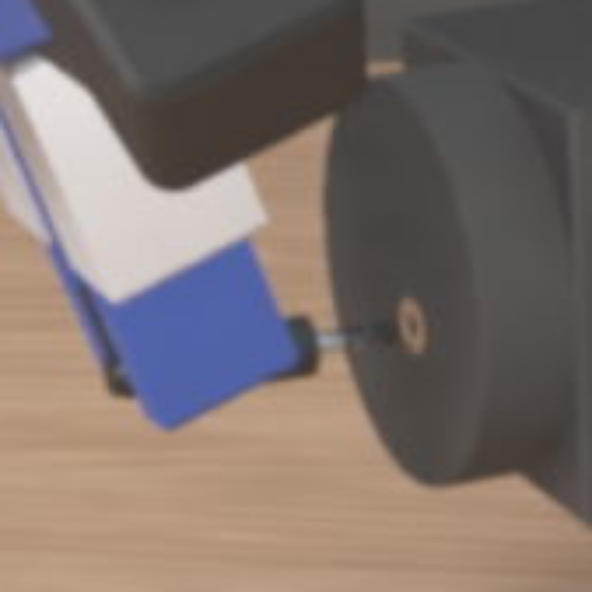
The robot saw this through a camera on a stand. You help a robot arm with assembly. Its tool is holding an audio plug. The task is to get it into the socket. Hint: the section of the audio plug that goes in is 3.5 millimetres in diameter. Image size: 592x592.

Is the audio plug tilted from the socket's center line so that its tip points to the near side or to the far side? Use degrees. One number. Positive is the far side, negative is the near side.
2
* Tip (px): [394, 332]
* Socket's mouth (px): [412, 325]
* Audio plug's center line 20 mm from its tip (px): [271, 351]
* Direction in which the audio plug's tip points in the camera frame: [0.92, -0.17, 0.35]
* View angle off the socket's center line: 70°
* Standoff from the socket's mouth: 3 mm
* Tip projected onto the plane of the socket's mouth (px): [413, 328]
